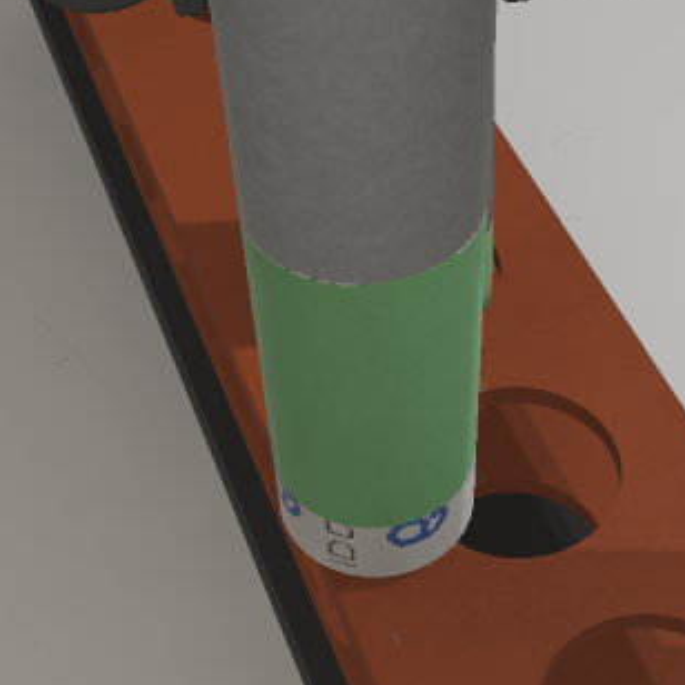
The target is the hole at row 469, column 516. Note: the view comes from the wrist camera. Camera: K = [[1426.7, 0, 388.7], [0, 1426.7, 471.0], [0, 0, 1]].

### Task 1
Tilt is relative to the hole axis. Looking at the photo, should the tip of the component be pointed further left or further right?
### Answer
It should be pointed further right.
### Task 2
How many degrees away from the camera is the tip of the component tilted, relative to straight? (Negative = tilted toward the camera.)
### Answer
-2°
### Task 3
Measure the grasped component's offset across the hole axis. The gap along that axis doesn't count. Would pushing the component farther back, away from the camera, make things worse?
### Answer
No
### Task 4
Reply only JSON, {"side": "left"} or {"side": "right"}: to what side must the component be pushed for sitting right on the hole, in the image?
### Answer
{"side": "right"}
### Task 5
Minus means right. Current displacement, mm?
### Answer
13.4 mm
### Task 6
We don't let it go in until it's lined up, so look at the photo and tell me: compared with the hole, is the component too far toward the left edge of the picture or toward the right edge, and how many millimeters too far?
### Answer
Toward the left edge, 13.4 mm
